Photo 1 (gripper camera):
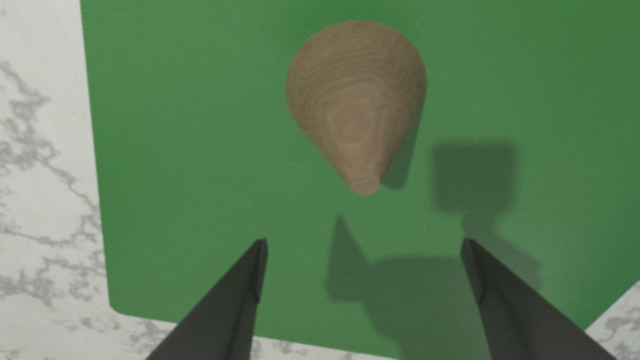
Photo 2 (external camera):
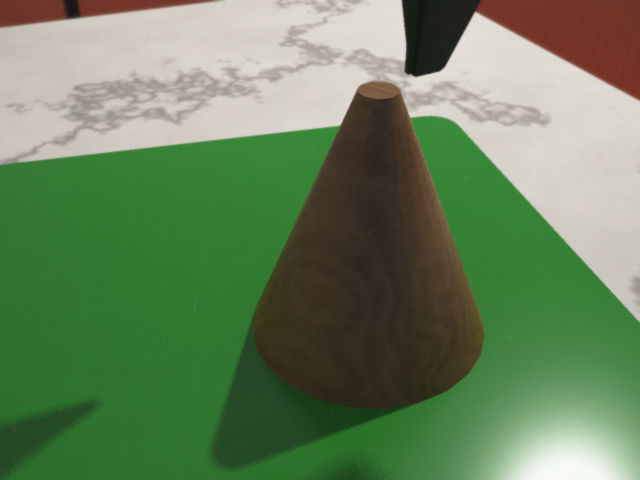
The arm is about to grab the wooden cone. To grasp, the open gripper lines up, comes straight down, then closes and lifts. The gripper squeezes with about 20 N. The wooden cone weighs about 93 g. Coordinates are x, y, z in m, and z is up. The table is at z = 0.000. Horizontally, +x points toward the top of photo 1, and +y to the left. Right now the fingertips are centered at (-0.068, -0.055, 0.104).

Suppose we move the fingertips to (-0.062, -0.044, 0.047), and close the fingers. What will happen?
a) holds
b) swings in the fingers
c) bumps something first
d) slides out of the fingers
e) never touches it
a
